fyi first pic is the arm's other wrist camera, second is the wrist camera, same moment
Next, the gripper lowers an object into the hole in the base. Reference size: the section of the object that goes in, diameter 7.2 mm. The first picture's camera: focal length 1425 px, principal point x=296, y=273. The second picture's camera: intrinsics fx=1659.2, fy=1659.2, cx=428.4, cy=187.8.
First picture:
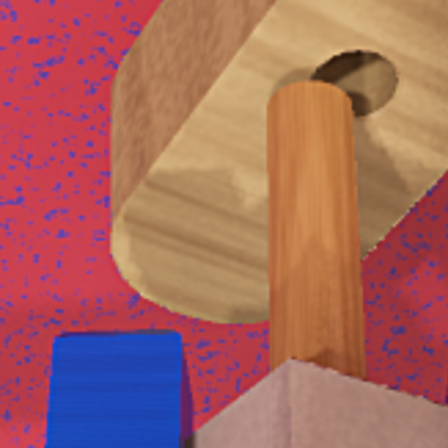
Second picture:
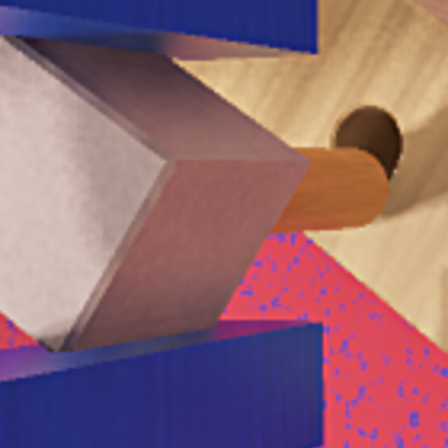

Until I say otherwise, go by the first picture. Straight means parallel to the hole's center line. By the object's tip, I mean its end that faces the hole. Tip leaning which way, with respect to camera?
Toward the camera.
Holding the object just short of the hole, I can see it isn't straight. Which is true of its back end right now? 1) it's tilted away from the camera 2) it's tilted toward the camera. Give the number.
1
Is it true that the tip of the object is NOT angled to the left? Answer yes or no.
yes
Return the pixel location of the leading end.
x=309, y=109
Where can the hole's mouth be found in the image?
x=355, y=87
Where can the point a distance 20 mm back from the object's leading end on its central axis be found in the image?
x=316, y=314
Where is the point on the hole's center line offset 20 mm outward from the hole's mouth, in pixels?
x=385, y=262
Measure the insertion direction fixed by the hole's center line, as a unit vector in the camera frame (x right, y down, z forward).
[-0.09, -0.74, 0.66]
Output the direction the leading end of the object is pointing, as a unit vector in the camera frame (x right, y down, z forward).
[-0.02, -0.84, 0.54]
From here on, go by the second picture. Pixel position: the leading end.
x=351, y=188
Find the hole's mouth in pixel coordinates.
x=365, y=145
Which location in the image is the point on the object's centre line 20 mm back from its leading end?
x=245, y=190
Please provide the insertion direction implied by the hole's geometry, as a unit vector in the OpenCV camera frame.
[0.51, 0.06, 0.86]
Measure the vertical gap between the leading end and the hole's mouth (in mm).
2.2
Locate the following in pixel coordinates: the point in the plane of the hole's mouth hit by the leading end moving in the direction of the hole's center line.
x=365, y=190
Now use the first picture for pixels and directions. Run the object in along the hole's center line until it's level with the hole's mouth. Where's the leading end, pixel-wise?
x=306, y=91
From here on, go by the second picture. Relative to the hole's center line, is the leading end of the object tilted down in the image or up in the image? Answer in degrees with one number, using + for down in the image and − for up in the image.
-3
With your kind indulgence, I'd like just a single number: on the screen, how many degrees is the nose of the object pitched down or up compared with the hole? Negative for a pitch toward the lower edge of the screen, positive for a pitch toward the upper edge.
+3°
